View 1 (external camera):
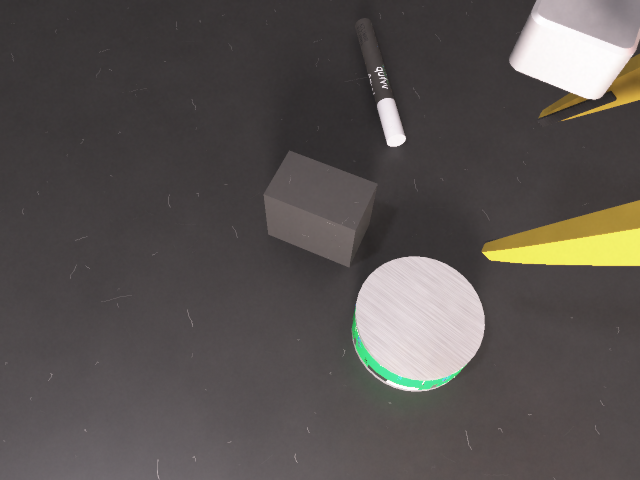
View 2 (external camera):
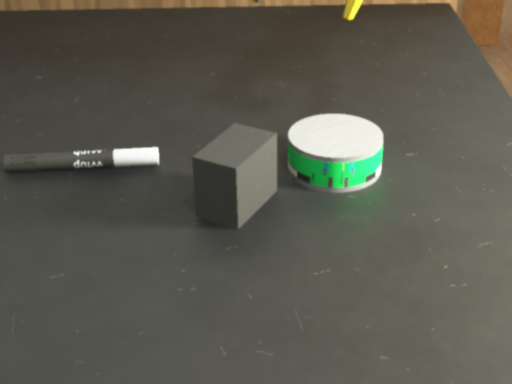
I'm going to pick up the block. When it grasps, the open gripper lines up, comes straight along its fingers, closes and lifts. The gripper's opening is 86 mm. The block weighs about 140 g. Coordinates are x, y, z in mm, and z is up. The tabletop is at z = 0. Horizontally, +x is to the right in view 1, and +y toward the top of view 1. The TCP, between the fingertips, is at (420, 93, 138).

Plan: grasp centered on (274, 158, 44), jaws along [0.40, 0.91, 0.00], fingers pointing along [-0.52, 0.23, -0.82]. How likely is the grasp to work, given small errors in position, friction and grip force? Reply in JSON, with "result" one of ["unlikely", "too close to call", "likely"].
{"result": "too close to call"}
